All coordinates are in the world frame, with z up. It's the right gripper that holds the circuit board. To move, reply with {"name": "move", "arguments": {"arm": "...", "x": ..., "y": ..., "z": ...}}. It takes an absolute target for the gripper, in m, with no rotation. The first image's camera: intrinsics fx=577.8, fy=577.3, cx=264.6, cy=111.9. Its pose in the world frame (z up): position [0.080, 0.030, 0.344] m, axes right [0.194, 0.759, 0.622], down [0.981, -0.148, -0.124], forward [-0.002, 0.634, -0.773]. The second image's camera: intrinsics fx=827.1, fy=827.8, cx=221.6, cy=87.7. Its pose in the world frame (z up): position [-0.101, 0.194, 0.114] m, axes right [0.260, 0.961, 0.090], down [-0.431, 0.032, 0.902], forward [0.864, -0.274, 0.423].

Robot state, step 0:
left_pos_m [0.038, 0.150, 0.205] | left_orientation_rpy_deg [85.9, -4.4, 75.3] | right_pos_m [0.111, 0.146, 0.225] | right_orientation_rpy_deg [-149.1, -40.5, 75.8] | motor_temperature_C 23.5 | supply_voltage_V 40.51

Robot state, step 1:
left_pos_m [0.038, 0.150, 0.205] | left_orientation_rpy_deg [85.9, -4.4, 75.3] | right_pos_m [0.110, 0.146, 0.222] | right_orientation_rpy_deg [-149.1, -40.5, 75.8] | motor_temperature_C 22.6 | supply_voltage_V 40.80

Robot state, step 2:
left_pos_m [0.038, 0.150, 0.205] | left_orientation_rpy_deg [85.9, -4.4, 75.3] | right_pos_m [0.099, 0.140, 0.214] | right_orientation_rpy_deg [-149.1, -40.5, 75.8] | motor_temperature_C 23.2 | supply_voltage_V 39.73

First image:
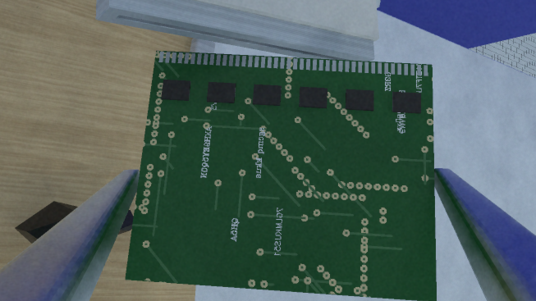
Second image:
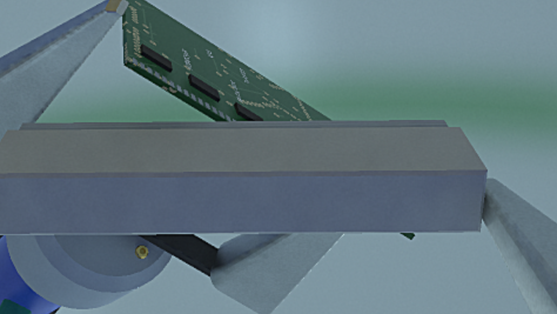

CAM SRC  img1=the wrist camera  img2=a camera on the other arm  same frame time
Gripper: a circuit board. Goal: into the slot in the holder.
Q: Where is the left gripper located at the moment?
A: [0.038, 0.150, 0.205]
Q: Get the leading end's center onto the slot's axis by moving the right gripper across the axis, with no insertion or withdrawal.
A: {"name": "move", "arguments": {"arm": "right", "x": 0.097, "y": 0.130, "z": 0.207}}
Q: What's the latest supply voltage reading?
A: 39.73 V
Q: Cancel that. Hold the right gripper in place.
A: {"name": "move", "arguments": {"arm": "right", "x": 0.099, "y": 0.140, "z": 0.214}}
